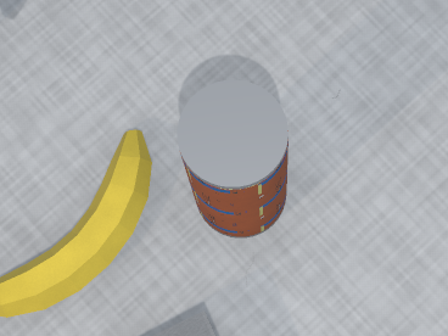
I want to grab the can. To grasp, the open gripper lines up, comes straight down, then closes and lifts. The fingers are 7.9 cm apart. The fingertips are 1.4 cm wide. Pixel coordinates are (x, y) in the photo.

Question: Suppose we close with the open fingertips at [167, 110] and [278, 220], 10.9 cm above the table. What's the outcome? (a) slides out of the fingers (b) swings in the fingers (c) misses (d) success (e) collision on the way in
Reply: d
